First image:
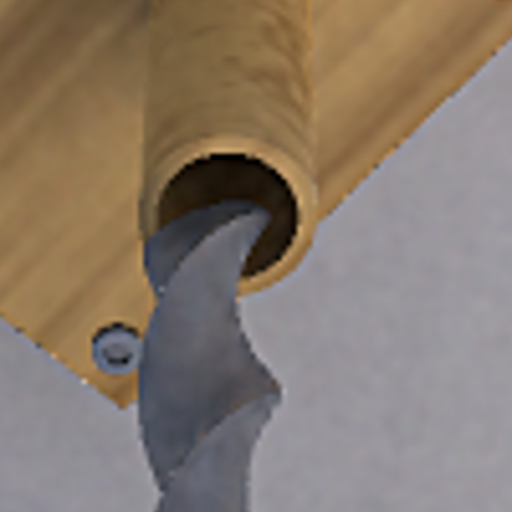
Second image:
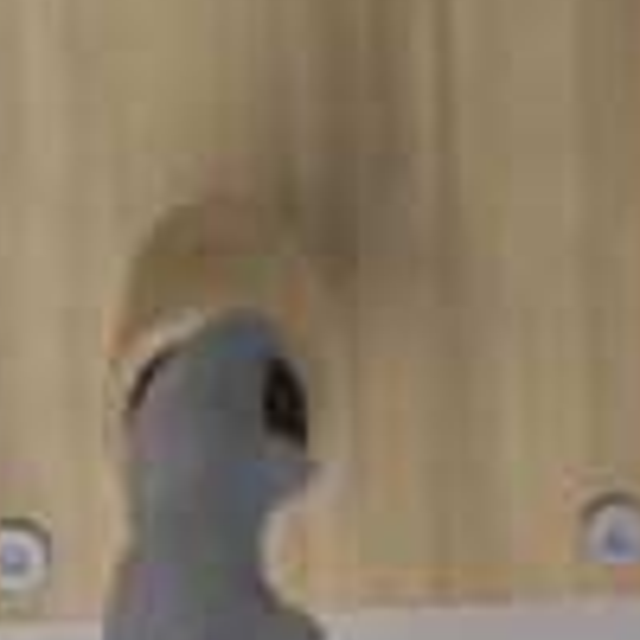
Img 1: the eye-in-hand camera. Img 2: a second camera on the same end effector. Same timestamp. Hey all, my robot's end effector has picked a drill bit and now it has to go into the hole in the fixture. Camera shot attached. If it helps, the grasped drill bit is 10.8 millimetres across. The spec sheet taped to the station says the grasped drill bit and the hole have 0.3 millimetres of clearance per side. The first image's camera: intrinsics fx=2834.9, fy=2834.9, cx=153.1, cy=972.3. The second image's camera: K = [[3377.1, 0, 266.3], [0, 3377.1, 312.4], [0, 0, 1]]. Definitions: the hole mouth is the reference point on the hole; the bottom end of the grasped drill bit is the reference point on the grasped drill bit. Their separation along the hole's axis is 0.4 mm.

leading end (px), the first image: (204, 236)
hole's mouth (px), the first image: (227, 217)
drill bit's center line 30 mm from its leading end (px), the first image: (211, 438)
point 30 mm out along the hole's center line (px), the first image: (223, 431)
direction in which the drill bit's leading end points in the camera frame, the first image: [0.00, -0.68, 0.74]
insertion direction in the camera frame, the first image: [0.03, -0.70, 0.71]
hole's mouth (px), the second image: (217, 423)
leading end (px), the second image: (221, 388)
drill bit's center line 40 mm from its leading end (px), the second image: (215, 612)
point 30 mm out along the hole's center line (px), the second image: (210, 561)
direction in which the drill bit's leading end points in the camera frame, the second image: [-0.01, -0.25, 0.97]
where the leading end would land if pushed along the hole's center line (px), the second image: (221, 386)
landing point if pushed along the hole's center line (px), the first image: (204, 234)

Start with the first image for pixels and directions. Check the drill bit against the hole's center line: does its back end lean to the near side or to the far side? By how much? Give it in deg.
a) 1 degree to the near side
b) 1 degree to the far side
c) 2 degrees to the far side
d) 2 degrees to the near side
d

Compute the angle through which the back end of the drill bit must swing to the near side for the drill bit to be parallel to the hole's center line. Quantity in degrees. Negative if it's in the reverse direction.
-2

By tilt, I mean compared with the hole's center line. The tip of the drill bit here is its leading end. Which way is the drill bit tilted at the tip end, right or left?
Left

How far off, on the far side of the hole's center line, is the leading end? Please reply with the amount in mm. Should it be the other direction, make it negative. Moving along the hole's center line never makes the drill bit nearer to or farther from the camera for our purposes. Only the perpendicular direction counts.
1.5

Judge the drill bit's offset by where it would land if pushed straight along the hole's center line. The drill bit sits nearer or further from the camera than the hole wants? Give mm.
Further, 1.5 mm.

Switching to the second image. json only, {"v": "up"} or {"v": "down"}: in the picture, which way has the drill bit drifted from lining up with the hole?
{"v": "up"}

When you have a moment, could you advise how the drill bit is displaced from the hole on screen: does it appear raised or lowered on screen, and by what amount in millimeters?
Raised, 2.3 mm
